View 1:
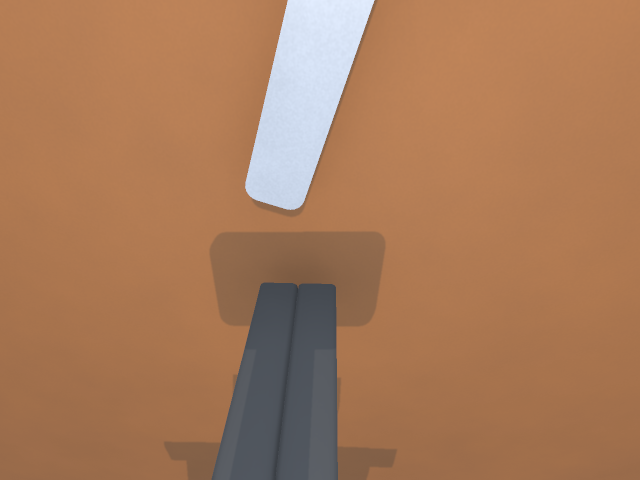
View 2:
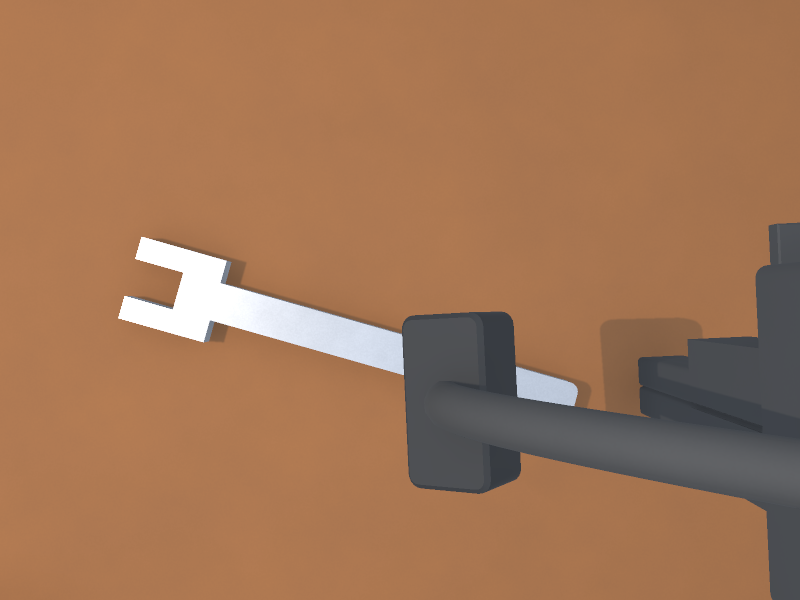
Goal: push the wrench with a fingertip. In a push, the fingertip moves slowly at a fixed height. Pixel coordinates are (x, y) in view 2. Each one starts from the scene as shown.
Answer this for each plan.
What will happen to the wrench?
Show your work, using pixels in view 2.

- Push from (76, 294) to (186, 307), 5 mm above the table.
Center of mass: (332, 334)
Looking along the push, its line passes 4 mm left of the center of mass.
That leaves almost no lever to turn it.
Answer: It slides along with almost no turn.

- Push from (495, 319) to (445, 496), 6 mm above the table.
Center of mass: (332, 334)
Looking along the push, its line passes 69 mm left of the center of mass.
Pushing on the left turns it clockwise.
Answer: It slides, and turns clockwise by about 35° (seen from above).

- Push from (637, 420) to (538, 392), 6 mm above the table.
Center of mass: (332, 334)
The line of the push goes through the center of mass.
That leaves almost no lever to turn it.
Answer: It slides along with almost no turn.

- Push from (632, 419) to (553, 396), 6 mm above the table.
Center of mass: (332, 334)
The line of the push goes through the center of mass.
That leaves almost no lever to turn it.
Answer: It slides along with almost no turn.

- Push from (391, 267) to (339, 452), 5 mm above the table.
Center of mass: (332, 334)
Looking along the push, its line passes 17 mm left of the center of mass.
Pushing on the left turns it clockwise.
Answer: It slides, and turns clockwise by about 40° (seen from above).

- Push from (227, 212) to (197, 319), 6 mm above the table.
Center of mass: (332, 334)
Looking along the push, its line passes 60 mm right of the center of mass.
Pushing on the right turns it counterclockwise.
Answer: It slides, and turns counterclockwise by about 20° (seen from above).

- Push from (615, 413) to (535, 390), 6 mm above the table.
Center of mass: (332, 334)
The line of the push goes through the center of mass.
That leaves almost no lever to turn it.
Answer: It slides along with almost no turn.
